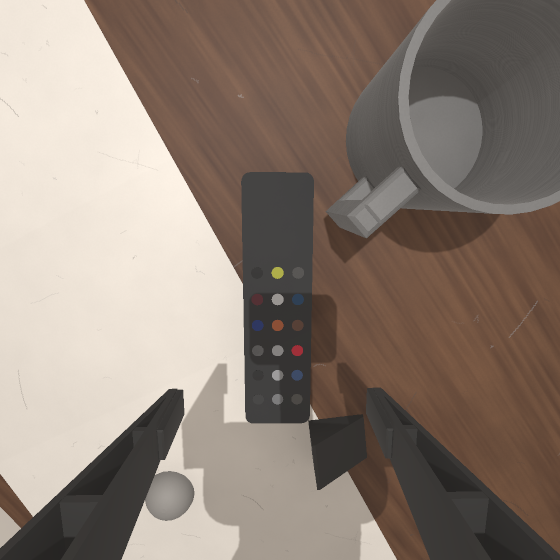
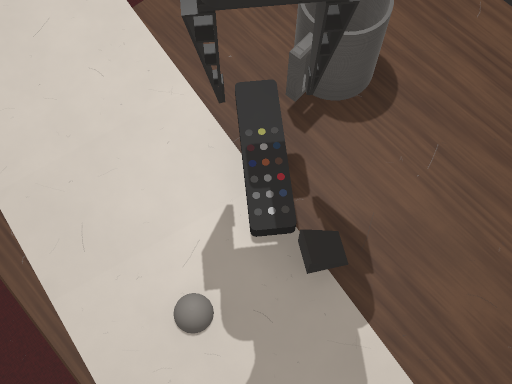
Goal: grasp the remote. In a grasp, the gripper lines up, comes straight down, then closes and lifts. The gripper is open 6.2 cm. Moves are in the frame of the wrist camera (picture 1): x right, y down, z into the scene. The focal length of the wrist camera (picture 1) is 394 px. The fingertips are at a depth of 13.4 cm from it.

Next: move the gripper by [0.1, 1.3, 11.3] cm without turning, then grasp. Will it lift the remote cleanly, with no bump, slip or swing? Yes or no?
Yes
